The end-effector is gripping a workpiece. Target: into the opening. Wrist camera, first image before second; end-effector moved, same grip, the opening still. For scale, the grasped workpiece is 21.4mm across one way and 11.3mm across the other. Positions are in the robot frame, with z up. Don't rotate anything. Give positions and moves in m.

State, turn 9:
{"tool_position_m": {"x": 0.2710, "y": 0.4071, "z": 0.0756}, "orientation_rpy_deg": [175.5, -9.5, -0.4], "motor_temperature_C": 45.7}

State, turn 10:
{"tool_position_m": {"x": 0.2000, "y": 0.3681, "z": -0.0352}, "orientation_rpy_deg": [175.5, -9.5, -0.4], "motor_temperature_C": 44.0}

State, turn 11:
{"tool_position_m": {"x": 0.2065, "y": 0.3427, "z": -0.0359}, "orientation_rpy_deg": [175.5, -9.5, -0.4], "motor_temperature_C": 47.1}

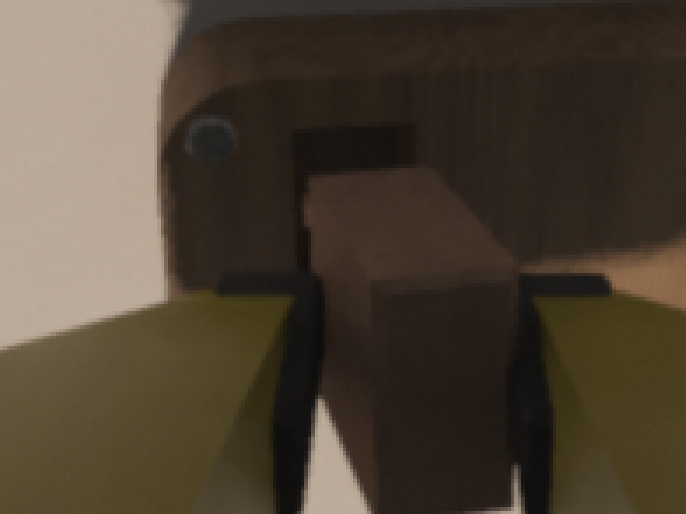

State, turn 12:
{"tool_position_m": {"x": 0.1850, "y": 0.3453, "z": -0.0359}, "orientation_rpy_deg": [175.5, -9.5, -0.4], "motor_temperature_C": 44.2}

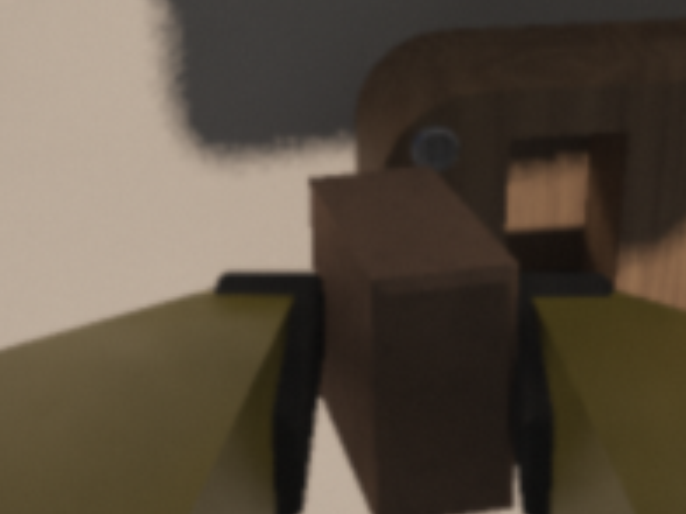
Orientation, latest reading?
[175.5, -9.5, -0.4]
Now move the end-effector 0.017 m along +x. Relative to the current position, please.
{"x": 0.0170, "y": 0.0000, "z": 0.0000}
